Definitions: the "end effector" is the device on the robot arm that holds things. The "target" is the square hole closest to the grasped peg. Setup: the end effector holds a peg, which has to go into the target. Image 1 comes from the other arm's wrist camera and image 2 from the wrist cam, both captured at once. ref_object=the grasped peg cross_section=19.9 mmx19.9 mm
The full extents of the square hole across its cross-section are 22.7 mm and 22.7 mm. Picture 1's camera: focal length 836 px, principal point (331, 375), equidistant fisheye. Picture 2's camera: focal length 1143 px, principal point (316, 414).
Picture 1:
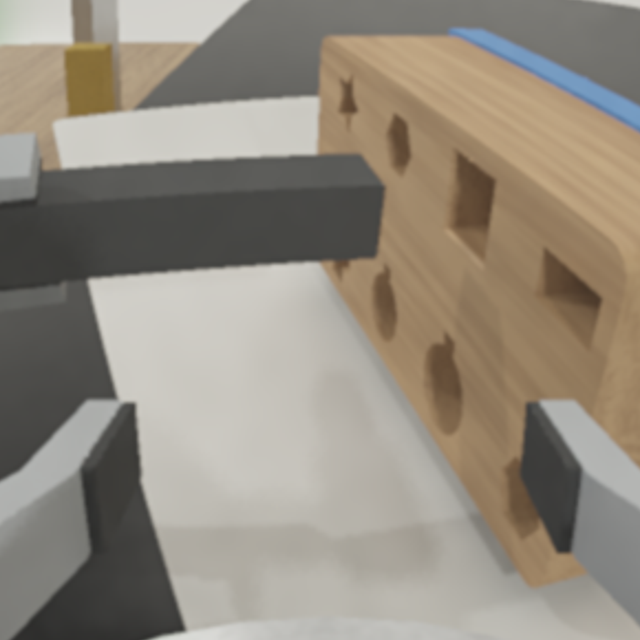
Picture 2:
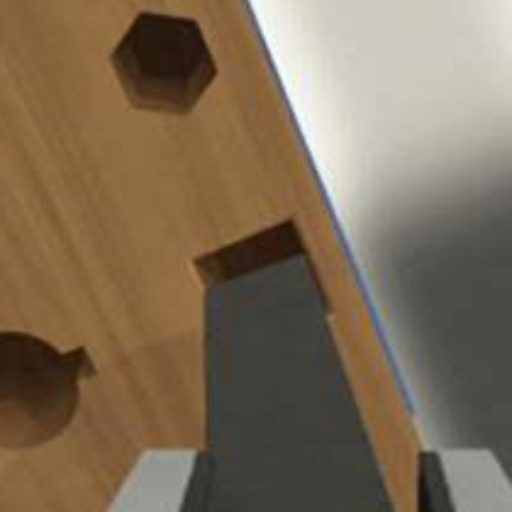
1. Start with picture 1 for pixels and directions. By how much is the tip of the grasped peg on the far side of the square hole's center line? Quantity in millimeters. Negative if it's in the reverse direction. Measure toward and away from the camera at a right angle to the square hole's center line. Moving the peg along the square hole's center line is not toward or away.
1.7
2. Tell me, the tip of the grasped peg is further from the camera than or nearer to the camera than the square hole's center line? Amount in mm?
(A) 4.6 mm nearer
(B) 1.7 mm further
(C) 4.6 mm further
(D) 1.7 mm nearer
B
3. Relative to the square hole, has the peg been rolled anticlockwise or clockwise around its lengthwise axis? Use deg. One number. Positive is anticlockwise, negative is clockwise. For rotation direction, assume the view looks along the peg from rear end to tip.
-3
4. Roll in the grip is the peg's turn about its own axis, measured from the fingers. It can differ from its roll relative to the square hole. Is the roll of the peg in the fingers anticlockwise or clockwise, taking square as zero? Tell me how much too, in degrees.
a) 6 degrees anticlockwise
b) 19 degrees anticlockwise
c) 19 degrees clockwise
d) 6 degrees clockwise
b
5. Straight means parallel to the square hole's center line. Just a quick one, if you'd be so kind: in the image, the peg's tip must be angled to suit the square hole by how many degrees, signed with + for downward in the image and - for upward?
-2°
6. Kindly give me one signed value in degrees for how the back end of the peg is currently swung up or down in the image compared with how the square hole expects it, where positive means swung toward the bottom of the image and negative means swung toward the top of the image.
-2°
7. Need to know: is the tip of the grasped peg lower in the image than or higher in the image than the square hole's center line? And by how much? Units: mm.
2.1 mm higher
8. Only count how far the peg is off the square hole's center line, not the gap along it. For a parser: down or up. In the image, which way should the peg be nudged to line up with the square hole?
down
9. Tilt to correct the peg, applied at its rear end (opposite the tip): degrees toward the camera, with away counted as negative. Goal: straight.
2°
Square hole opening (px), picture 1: (468, 206)
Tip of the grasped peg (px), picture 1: (370, 204)
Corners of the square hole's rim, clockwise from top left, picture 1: (454, 151), (493, 182), (481, 265), (445, 228)
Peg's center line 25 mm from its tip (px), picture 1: (272, 209)
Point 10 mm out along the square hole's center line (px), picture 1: (433, 208)
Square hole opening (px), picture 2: (263, 288)
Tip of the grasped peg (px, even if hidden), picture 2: (271, 318)
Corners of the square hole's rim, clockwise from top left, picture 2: (191, 261), (292, 219), (332, 314), (234, 354)
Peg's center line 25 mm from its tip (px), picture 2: (280, 362)
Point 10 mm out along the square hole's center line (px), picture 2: (265, 304)
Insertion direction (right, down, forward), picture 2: [-0.10, -0.42, 0.90]
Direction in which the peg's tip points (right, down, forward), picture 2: [-0.10, -0.37, 0.92]
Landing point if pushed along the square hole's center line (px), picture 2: (263, 276)
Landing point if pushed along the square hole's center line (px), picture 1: (464, 198)
